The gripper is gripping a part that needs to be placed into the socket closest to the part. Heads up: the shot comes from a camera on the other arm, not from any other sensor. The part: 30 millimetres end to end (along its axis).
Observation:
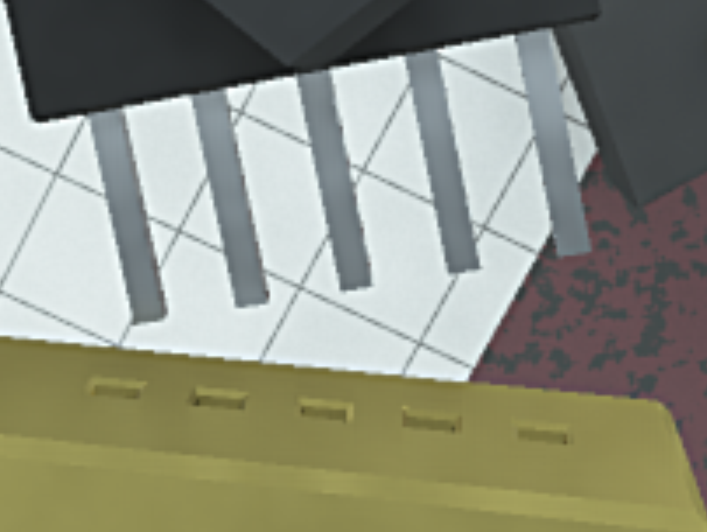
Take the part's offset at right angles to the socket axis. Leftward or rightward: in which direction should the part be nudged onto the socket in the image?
Leftward
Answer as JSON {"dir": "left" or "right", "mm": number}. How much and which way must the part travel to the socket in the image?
{"dir": "left", "mm": 1.2}
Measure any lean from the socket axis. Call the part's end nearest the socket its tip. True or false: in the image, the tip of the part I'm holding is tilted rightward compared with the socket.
True
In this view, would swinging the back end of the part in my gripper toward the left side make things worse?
Yes
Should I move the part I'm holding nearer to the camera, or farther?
I should move it nearer.
